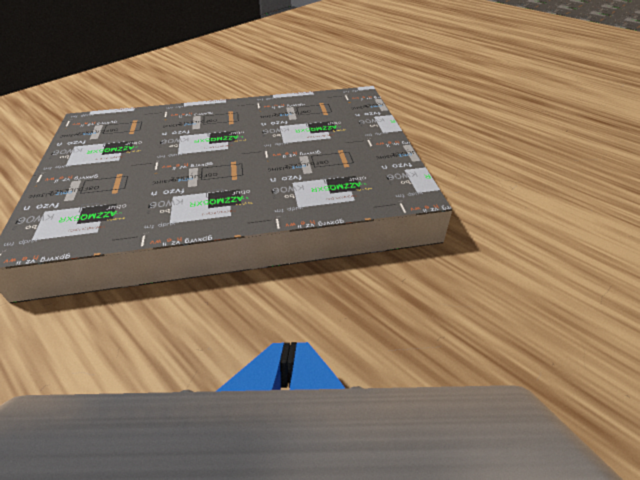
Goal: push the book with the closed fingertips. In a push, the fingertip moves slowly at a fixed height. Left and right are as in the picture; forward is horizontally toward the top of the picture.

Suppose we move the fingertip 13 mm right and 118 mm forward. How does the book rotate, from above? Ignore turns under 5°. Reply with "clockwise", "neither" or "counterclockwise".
counterclockwise
